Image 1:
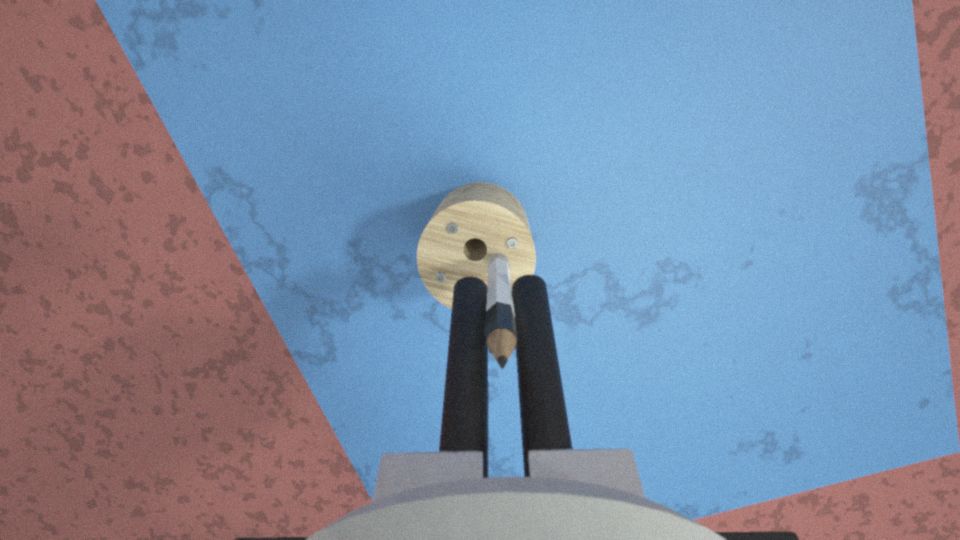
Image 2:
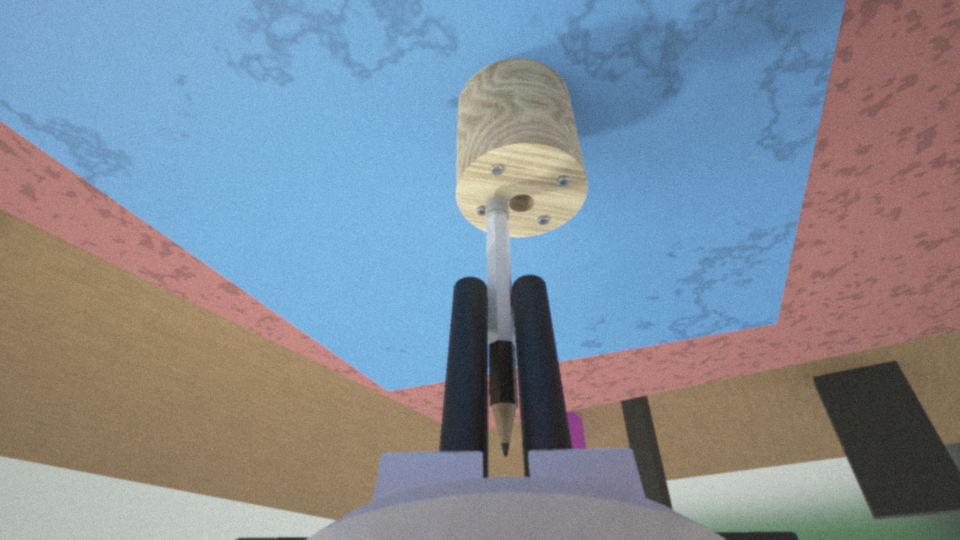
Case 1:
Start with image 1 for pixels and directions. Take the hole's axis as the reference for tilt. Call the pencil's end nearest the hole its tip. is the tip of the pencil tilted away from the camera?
yes
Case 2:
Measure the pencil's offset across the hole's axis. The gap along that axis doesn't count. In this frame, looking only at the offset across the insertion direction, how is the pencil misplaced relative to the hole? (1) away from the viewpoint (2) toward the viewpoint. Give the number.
1
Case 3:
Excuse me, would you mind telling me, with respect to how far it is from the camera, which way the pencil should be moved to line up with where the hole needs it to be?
Nearer the camera
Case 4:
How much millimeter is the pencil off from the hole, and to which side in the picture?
9.6 mm to the right
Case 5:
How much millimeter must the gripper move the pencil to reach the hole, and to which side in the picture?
9.6 mm to the left
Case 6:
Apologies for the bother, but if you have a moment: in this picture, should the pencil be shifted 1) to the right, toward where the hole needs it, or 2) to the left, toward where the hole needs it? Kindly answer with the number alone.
2
